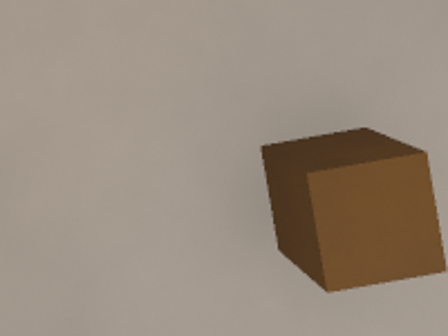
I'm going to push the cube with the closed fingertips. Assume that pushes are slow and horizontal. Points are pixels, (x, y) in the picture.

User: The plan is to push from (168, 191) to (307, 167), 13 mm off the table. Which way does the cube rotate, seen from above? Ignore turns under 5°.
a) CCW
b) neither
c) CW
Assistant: c

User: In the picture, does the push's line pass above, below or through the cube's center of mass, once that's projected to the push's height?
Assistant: Above it

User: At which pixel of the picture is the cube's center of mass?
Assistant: (347, 204)

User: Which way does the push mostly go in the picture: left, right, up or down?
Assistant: right
